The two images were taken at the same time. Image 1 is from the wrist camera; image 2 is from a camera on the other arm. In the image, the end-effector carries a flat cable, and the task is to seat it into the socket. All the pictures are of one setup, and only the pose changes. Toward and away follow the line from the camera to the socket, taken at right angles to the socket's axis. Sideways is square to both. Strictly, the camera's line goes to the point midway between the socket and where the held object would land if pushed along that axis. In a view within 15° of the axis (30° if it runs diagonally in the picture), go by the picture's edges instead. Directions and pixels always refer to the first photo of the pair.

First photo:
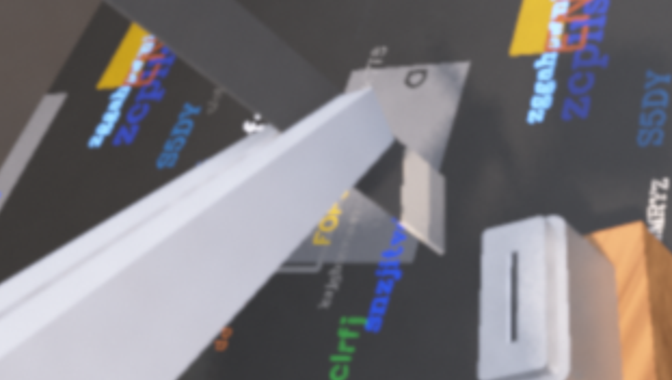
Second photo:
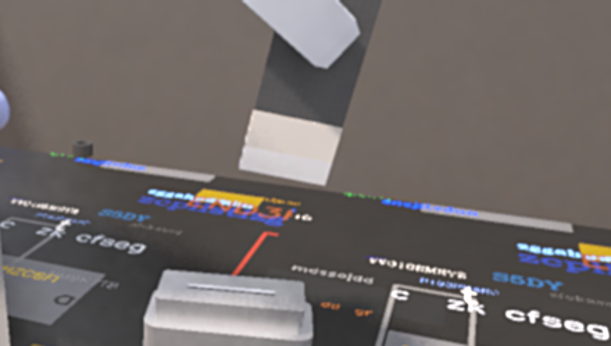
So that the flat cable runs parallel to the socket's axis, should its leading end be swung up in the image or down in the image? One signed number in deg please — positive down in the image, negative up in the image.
-3
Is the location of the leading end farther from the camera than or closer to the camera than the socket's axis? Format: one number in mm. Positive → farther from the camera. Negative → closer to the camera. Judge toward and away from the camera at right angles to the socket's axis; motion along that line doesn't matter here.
6
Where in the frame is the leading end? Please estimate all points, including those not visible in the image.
(442, 214)

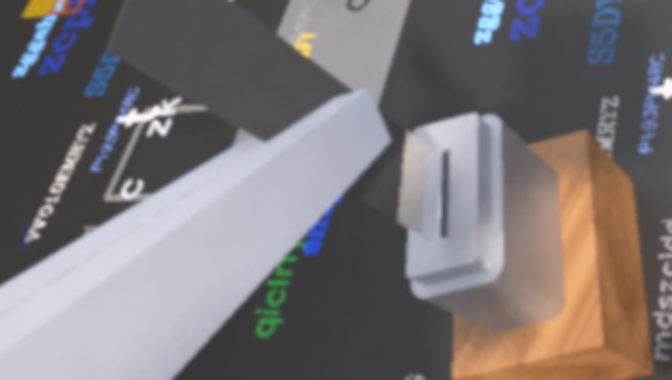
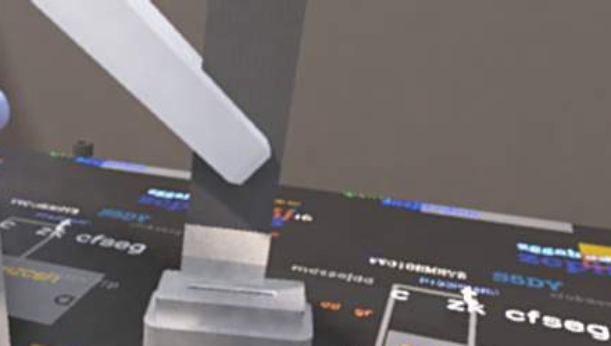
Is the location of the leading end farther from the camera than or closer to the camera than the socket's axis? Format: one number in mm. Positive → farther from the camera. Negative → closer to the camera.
-1
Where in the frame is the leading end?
(437, 197)

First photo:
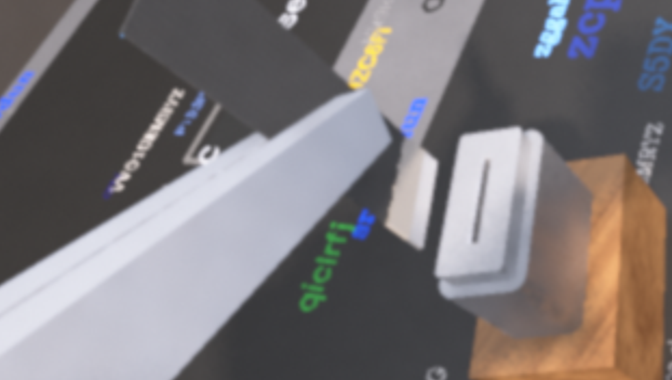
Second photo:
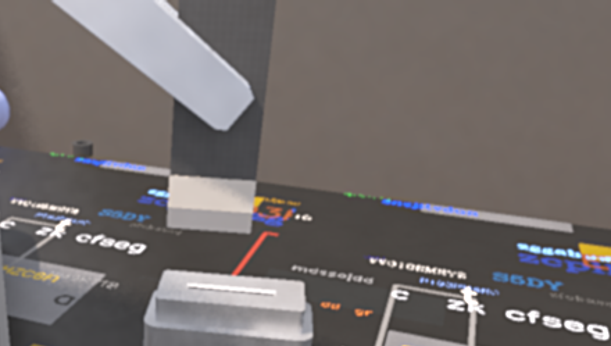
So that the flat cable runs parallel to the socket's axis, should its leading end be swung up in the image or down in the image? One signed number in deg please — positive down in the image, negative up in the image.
-1
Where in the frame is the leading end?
(428, 204)

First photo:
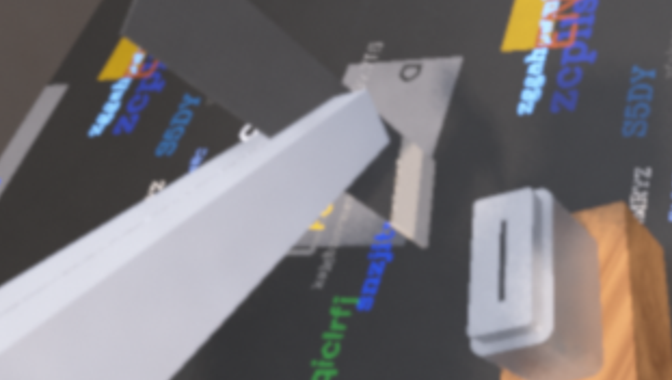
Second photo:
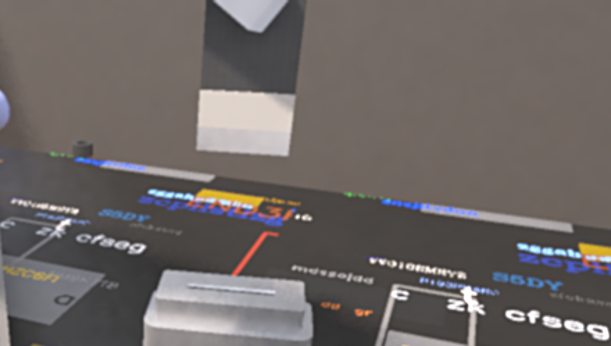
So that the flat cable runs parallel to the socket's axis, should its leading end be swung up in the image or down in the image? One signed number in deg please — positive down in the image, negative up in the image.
0
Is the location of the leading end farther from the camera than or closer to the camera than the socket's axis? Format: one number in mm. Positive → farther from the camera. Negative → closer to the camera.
0
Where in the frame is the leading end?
(429, 203)

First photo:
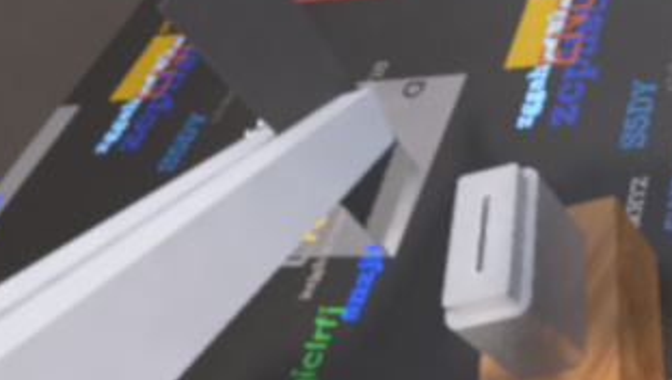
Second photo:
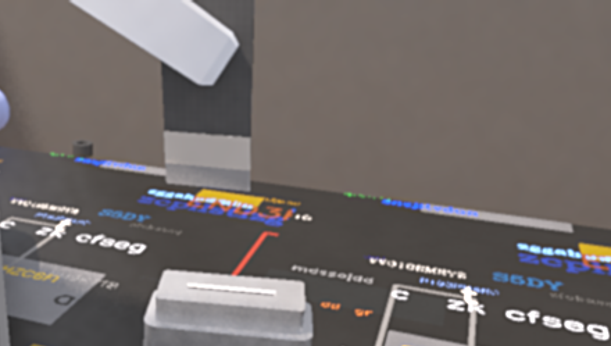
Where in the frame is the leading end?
(406, 213)

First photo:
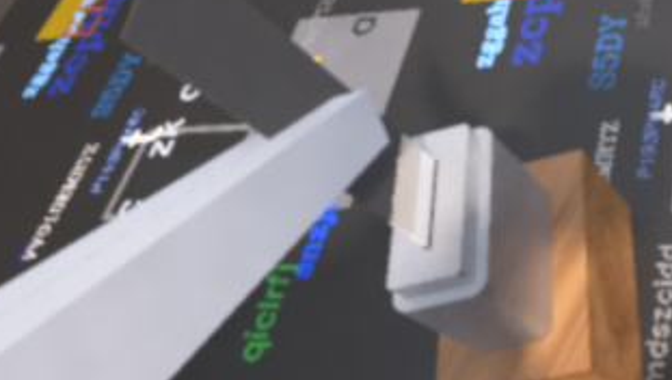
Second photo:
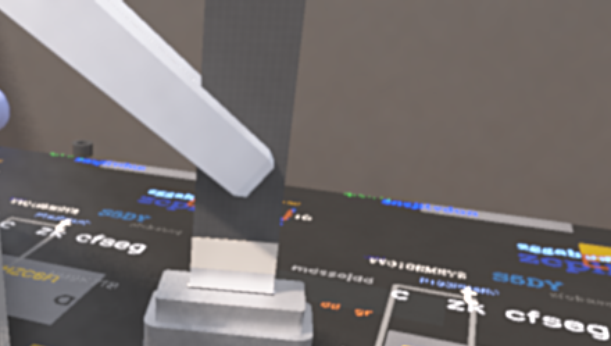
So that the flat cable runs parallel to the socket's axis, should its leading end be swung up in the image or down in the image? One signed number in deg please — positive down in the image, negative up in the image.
0
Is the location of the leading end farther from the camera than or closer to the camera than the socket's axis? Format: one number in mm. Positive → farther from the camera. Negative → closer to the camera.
0
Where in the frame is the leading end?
(429, 202)
